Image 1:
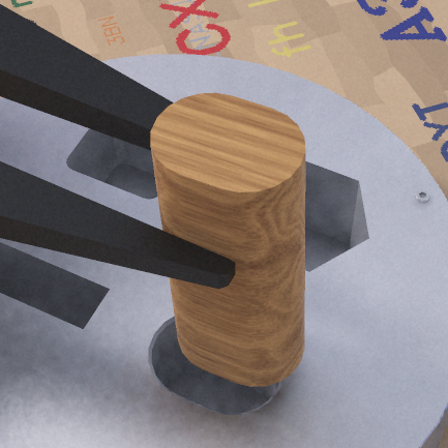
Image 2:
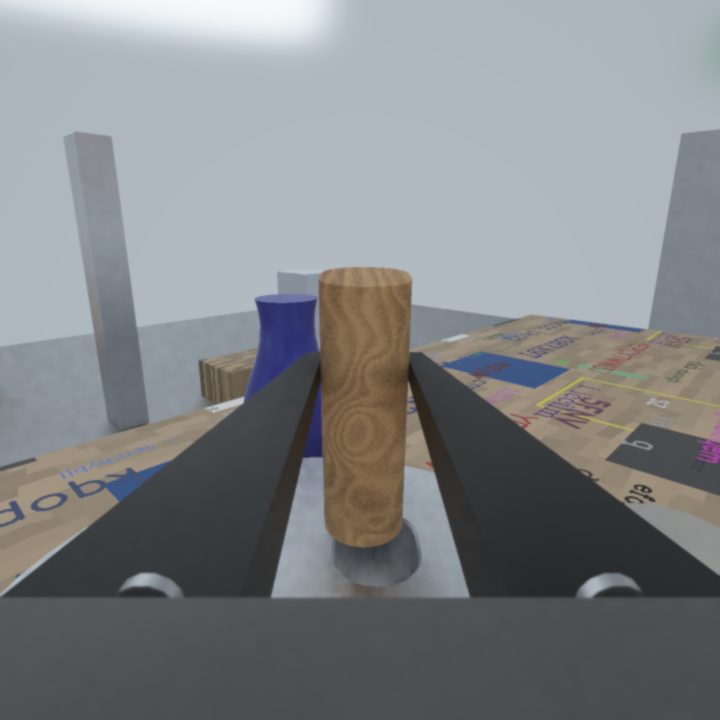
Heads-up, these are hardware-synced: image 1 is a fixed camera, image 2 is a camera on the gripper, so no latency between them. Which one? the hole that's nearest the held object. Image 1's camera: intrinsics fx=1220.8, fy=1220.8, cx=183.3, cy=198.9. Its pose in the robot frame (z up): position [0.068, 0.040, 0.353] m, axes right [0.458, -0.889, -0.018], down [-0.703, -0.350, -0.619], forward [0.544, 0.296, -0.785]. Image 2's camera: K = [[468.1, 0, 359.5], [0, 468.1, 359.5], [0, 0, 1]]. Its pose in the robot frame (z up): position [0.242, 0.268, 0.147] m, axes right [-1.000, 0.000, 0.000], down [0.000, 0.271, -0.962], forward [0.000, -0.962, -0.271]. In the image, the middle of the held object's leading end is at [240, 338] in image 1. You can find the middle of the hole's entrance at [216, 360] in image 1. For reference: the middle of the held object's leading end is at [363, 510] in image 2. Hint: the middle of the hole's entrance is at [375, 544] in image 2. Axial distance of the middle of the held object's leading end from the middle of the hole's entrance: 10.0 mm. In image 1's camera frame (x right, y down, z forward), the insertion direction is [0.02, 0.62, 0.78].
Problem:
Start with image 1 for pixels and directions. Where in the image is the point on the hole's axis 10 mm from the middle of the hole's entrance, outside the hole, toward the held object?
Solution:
[216, 343]
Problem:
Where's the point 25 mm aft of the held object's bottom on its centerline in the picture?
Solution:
[237, 289]
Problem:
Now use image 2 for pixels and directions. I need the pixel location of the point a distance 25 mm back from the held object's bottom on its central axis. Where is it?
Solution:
[363, 451]
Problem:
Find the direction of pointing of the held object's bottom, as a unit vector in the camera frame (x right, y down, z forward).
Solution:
[0.00, 0.94, 0.33]
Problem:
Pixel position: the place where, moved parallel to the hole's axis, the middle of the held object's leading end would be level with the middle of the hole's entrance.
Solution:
[363, 534]
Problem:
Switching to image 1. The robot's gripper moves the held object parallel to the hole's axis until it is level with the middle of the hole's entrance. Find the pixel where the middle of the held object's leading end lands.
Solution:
[240, 356]
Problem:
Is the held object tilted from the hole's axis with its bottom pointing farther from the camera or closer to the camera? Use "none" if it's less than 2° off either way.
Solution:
none
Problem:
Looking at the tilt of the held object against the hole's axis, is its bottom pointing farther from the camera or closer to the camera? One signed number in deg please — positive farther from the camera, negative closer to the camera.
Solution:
-1.2
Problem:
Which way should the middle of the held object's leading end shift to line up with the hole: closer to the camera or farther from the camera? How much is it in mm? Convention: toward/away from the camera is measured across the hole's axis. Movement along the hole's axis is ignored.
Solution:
2 mm closer
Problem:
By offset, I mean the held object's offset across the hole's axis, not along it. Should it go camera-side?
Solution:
Yes.
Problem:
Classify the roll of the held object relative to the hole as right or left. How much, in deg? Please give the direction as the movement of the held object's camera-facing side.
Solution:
0.0°
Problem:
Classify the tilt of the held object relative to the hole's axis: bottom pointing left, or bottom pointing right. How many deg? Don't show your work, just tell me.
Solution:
3.2° right
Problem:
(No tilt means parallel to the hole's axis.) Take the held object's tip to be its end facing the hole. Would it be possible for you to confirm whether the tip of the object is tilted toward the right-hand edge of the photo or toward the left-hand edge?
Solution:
It is tilted toward the right-hand edge.
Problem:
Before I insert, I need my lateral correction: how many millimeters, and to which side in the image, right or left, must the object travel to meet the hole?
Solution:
7 mm, left
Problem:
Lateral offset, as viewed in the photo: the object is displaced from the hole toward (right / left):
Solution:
Right
